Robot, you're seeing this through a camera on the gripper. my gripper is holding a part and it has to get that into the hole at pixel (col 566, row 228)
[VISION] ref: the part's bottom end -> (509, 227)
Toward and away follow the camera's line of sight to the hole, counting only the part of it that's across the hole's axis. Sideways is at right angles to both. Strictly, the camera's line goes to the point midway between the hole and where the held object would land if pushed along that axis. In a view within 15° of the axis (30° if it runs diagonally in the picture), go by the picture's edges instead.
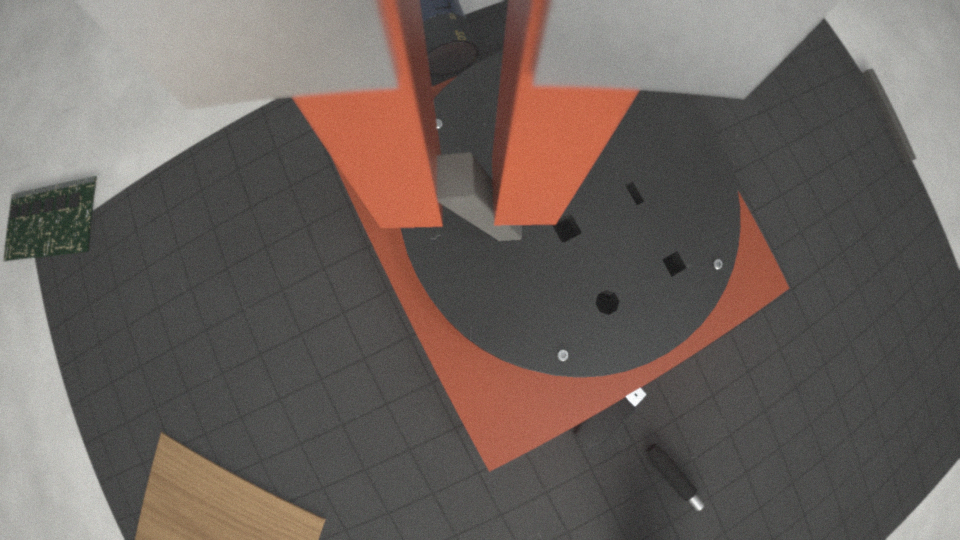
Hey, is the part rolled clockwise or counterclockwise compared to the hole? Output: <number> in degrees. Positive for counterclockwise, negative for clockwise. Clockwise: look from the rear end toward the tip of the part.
-26
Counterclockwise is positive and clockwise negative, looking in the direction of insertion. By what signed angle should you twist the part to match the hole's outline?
+26°
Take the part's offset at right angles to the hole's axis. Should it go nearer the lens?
No
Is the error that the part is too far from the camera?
No
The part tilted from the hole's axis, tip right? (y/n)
Yes
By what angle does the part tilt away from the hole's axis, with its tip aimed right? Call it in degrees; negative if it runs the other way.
8
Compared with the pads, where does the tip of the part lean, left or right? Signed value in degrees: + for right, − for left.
13
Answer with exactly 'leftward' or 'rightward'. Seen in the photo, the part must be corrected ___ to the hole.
rightward
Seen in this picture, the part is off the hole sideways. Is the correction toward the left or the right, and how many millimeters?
Toward the right, 17.7 mm
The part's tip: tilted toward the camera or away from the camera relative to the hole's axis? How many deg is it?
Away, 12°
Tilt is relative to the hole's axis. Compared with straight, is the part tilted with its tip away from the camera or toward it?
It's tilted with its tip away from the camera.
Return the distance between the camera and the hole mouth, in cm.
18.8 cm
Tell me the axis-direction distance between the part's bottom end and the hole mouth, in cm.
1.71 cm
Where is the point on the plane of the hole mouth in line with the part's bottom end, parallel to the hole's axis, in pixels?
(505, 239)
